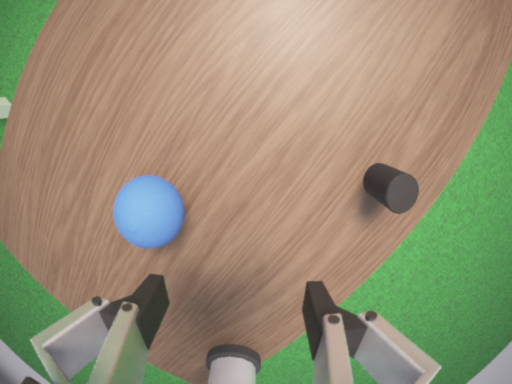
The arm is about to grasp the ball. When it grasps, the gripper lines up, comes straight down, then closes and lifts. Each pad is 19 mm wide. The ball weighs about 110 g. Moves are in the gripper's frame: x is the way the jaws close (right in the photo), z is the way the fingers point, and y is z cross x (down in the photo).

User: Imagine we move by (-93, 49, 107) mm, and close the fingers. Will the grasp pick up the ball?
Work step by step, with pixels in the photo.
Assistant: Open fingertips: (126, 250) and (183, 256)
Their height above the table: 44 mm
Way in: clear.
The fingers overlap it by 7 mm from their tips.
They only catch its edge, so the first finger pushes it aside.
Answer: No.

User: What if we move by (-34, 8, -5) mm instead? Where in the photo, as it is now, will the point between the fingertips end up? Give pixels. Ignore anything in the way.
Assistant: (163, 308)

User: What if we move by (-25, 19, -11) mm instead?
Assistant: (182, 334)
